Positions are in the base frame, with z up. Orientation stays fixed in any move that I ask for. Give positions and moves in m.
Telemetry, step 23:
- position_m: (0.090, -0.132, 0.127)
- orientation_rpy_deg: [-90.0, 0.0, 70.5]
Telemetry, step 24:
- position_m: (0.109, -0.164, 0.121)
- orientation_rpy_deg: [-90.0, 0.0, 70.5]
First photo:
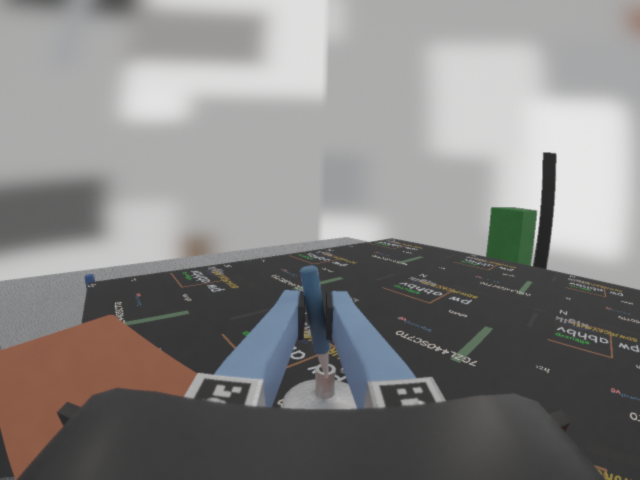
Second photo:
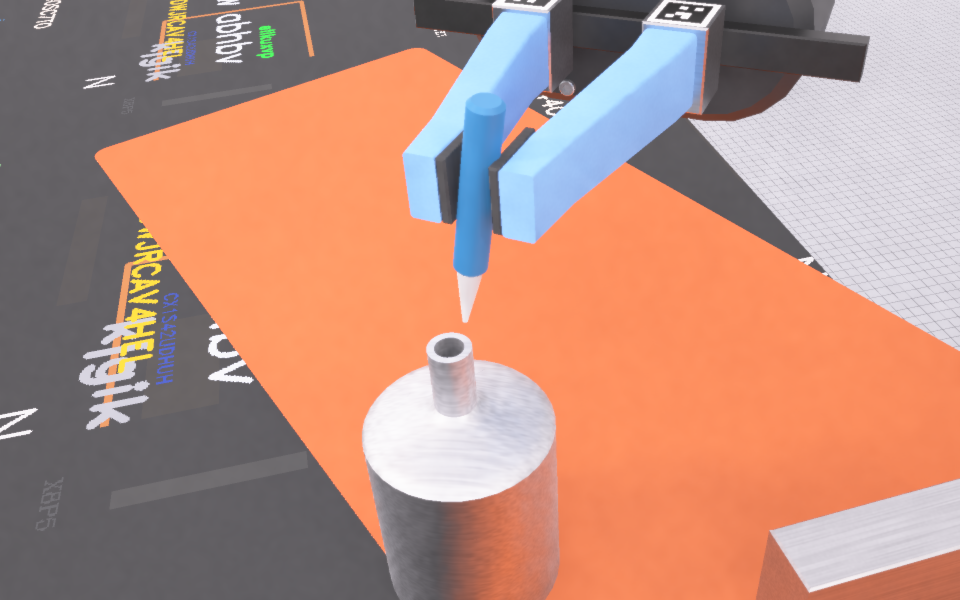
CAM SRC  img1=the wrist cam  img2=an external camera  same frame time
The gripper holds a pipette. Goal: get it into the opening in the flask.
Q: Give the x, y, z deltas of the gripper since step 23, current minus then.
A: (0.019, -0.032, -0.006)
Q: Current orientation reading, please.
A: [-90.0, 0.0, 70.5]
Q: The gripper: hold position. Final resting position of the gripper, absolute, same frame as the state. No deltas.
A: (0.109, -0.164, 0.121)
